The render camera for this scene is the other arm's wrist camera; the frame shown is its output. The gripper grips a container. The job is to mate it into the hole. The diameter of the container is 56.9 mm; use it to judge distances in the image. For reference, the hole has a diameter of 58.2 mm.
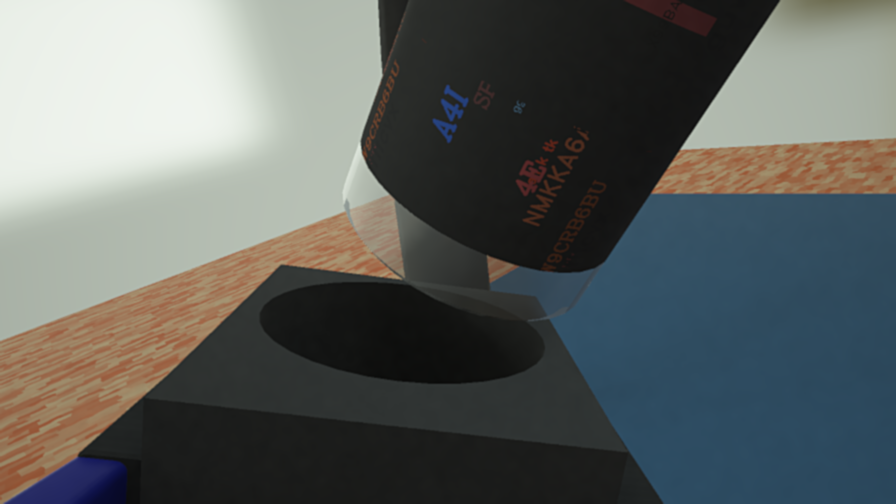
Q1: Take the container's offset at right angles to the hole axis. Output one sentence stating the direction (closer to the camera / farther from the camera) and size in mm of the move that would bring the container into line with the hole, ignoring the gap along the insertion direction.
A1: Move it 12.6 mm closer to the camera.

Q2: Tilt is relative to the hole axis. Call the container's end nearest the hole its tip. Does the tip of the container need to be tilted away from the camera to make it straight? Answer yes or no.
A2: no

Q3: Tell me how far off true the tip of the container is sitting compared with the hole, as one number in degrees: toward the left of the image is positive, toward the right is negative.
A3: 15°

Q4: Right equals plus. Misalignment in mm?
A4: 10.0 mm

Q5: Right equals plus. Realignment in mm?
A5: -10.0 mm
